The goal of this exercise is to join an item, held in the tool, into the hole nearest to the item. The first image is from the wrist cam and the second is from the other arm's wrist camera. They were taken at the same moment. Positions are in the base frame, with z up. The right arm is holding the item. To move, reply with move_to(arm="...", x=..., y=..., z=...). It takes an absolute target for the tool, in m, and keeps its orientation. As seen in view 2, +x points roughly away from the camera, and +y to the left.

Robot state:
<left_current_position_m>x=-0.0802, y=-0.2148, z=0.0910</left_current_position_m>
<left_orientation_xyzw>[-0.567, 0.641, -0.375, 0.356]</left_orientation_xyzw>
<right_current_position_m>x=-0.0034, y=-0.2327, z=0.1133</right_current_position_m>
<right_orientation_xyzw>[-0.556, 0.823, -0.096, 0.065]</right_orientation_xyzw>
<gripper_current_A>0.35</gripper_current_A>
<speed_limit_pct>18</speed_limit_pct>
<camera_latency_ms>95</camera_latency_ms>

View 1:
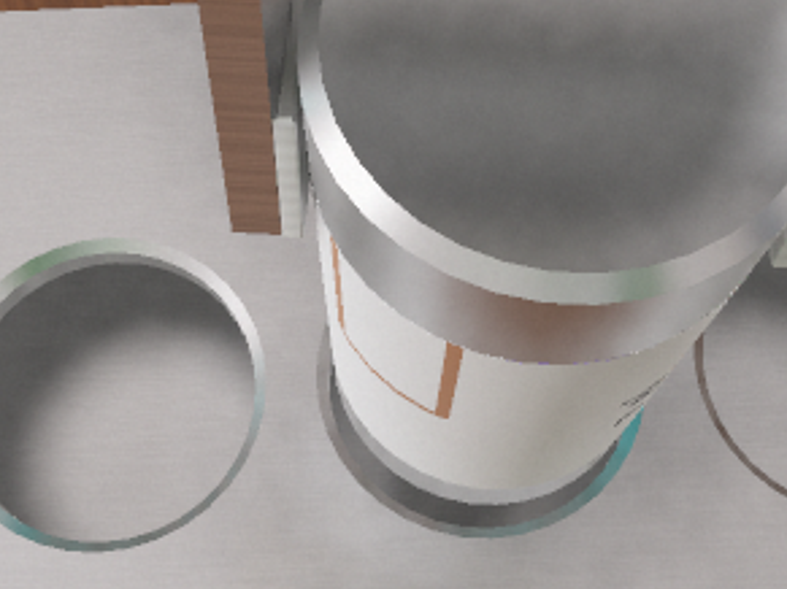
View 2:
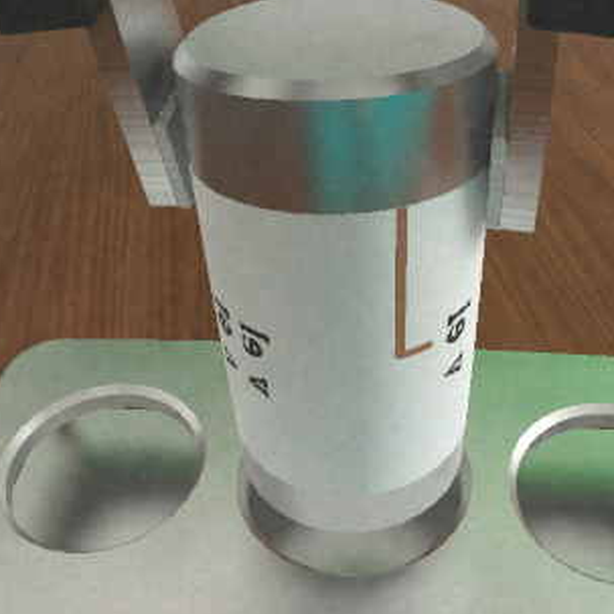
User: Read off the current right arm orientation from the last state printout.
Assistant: [-0.556, 0.823, -0.096, 0.065]
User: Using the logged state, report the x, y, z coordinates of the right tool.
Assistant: x=-0.0034, y=-0.2327, z=0.1133
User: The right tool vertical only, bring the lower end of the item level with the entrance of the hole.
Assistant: move_to(arm="right", x=-0.0034, y=-0.2327, z=0.1038)
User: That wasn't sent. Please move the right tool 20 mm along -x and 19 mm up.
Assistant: move_to(arm="right", x=-0.0234, y=-0.2327, z=0.1323)
